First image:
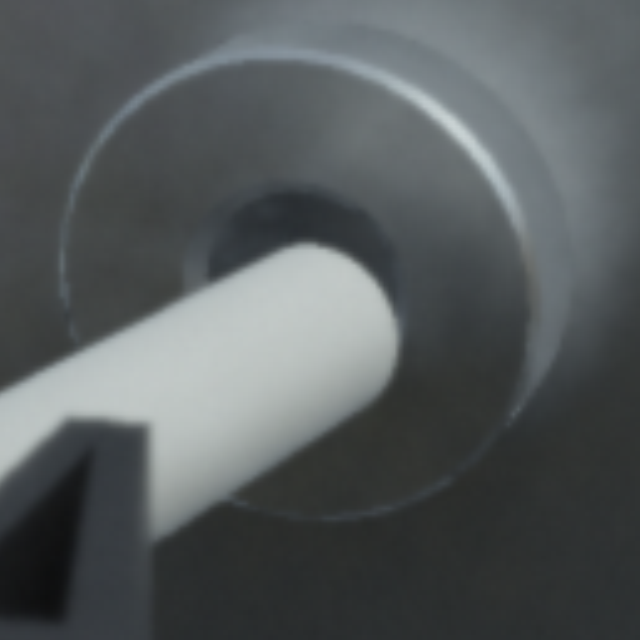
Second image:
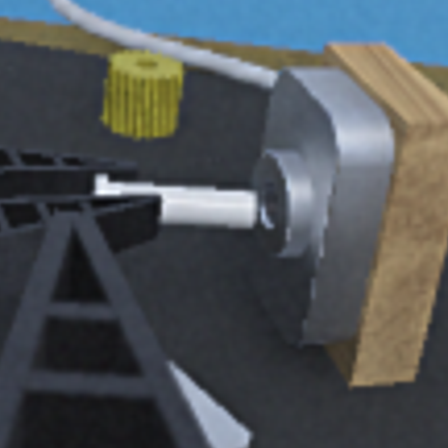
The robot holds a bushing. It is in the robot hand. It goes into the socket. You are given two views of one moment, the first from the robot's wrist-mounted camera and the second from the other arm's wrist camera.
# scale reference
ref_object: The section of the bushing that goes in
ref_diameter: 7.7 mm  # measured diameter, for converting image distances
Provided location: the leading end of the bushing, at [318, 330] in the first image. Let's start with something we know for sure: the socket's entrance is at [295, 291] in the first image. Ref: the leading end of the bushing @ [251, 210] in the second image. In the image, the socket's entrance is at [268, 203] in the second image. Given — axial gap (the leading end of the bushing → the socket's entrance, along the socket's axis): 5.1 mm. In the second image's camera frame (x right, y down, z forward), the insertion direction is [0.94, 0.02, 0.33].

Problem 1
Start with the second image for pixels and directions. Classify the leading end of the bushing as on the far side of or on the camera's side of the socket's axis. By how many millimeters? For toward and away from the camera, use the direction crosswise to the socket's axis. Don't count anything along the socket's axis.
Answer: 2.8 mm to the camera's side
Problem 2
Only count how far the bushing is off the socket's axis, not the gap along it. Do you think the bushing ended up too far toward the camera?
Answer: Yes
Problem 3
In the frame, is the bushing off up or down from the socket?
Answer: down
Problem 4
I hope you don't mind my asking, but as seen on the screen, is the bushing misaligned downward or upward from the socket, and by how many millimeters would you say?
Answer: Downward, 1.3 mm
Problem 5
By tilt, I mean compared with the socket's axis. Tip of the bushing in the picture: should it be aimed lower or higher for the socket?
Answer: higher
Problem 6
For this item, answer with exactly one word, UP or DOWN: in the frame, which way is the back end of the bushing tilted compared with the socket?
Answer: UP
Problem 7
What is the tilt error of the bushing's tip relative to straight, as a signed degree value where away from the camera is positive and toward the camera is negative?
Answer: -10°
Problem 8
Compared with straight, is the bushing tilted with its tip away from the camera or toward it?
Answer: It's tilted with its tip toward the camera.
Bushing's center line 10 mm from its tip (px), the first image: [179, 410]
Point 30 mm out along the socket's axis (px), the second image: [136, 208]
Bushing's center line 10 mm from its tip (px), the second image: [206, 207]
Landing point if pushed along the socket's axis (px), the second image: [273, 209]
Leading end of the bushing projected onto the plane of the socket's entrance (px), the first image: [360, 291]
